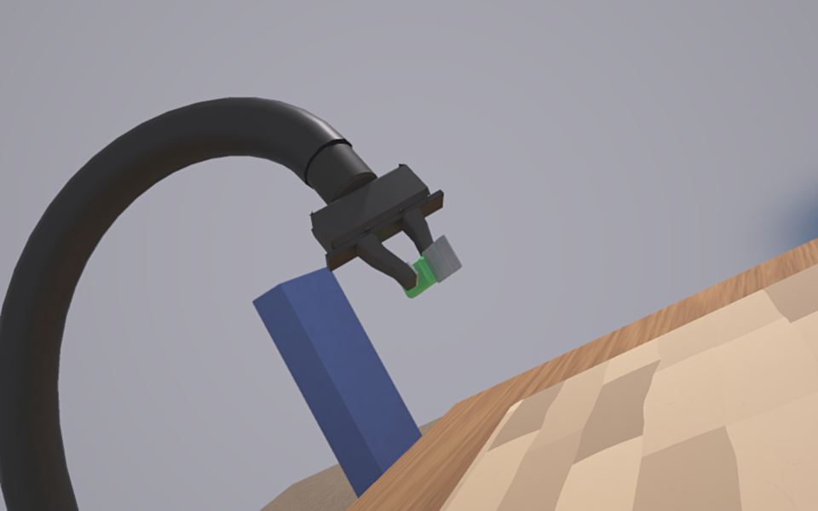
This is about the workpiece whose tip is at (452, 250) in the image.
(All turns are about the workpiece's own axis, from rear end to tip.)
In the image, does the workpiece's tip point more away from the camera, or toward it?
Toward

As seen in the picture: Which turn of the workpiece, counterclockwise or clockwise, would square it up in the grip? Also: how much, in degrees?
Counterclockwise, 3°

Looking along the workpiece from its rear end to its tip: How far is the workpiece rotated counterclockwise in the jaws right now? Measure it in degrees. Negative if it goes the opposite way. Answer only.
+3
